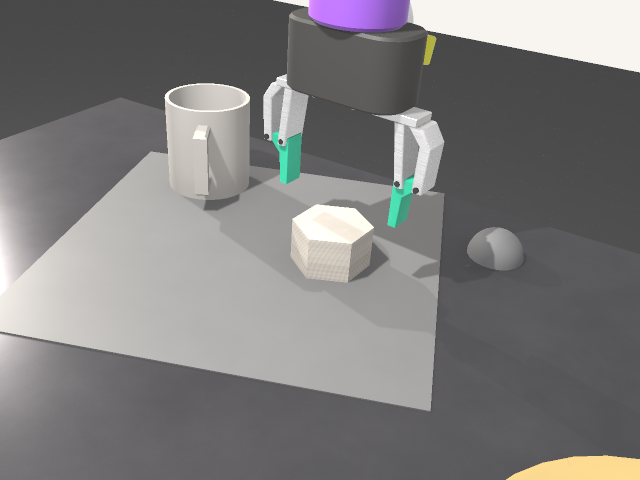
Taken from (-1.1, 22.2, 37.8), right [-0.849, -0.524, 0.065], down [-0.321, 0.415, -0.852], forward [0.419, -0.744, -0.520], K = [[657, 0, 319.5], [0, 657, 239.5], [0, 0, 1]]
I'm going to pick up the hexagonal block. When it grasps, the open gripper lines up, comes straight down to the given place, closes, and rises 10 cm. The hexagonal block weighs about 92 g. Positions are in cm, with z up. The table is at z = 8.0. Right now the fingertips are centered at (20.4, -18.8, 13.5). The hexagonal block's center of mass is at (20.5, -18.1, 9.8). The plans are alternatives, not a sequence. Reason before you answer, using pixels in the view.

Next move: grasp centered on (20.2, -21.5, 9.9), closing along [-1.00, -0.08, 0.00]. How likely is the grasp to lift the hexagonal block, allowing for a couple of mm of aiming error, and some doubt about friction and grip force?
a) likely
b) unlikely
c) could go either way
Open fingertips: (305, 210) and (408, 242)
Their height above the table: 1.9 cm
Way in: clear.
The fingers overlap it by 1.8 cm from their tips.
They meet a corner or a slope.
That's too steep for friction to hold.
Answer: b

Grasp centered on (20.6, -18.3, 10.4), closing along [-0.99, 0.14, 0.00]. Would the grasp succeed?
Open fingertips: (288, 214) and (381, 258)
Their height above the table: 2.4 cm
Way in: clear.
The fingers overlap it by 1.3 cm from their tips.
Width at the pads: 5.7 cm
Once gripped, the pads press on it head-on.
Weight: about 92 g
Center of mass: (331, 242), 0.2 cm horizontally from the middle of where it's gripped
The pads can hold that.
Answer: Yes.

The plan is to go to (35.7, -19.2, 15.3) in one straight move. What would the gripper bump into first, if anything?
Path of the gripper's tip: (341, 199) to (194, 128)
Height above the table: 5.5 cm to 7.3 cm
After 7.9 cm, a finger hits the mug at (207, 135).
Answer: The mug
